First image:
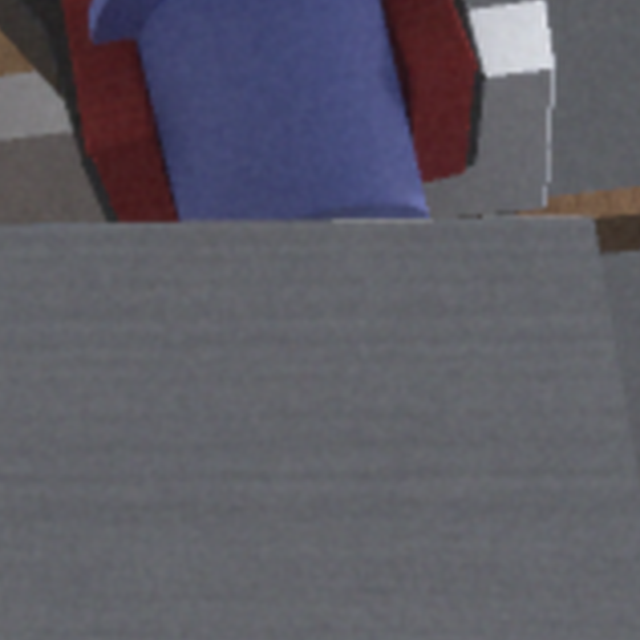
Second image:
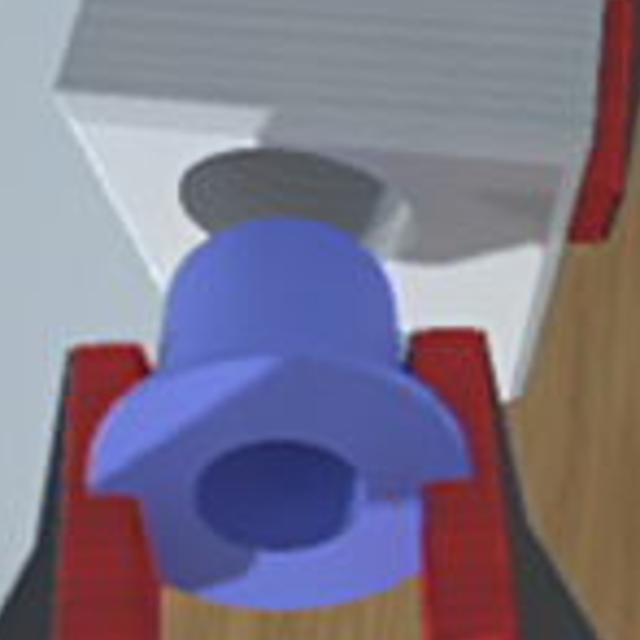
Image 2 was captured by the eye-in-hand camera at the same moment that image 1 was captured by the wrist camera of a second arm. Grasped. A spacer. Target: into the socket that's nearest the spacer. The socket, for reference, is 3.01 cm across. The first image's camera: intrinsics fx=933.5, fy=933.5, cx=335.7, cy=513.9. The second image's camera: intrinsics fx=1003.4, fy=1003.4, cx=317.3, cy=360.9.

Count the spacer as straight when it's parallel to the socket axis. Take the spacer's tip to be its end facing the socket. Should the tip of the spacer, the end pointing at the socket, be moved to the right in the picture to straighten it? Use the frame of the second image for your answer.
Yes

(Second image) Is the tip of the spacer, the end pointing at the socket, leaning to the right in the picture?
No

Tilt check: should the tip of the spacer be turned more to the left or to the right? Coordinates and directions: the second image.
right

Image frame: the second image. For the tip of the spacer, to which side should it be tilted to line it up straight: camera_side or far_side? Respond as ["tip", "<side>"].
["tip", "camera_side"]

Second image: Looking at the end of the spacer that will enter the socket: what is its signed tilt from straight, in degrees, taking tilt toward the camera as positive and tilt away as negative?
-29°

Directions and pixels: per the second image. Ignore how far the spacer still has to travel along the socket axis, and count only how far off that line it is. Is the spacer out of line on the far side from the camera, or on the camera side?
On the far side from the camera, 2.0 mm.

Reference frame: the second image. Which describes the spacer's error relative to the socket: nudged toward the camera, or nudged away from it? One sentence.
It's nudged away from the camera.
